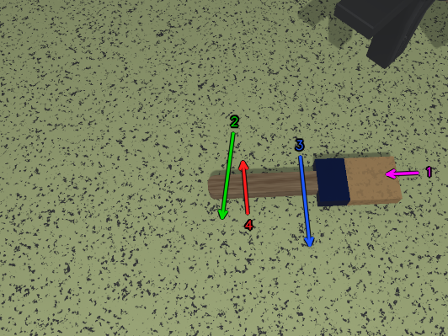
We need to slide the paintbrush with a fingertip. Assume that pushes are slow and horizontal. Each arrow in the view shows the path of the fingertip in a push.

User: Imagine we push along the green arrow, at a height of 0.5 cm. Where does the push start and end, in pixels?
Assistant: From (233, 133) to (222, 217)

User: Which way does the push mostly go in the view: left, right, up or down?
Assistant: down

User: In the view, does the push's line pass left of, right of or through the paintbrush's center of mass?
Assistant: Left of it

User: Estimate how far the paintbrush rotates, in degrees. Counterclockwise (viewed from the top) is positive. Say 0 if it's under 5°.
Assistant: 23
